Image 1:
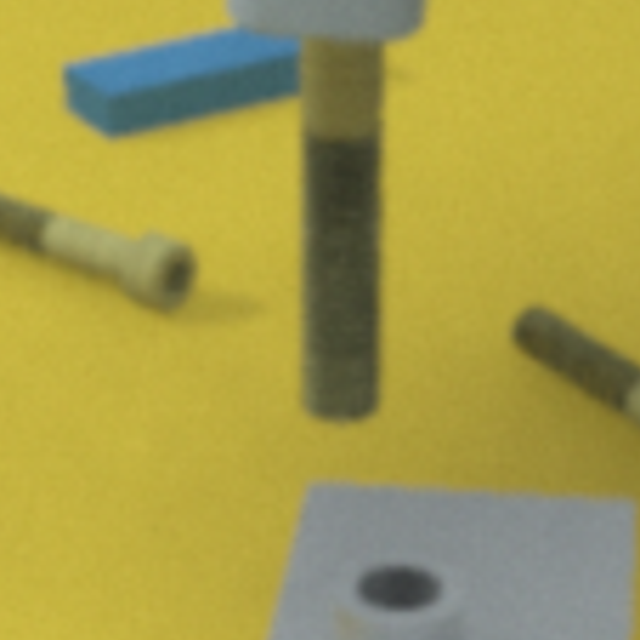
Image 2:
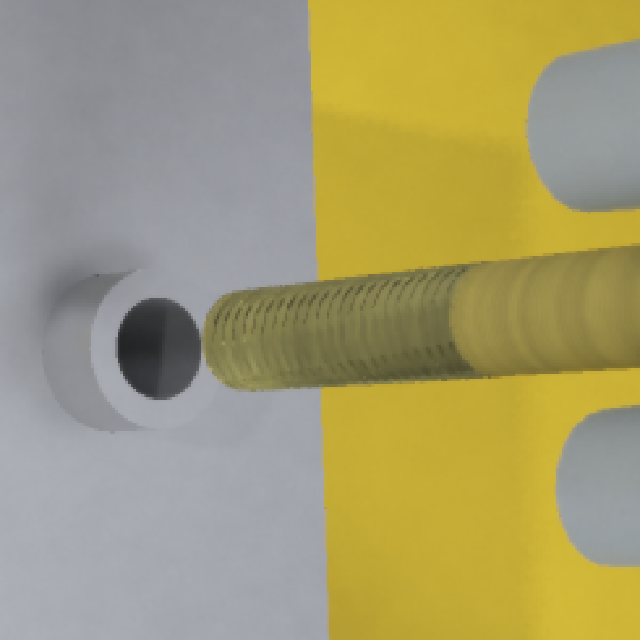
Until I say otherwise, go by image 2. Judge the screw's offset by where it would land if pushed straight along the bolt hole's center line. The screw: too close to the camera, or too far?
Too close
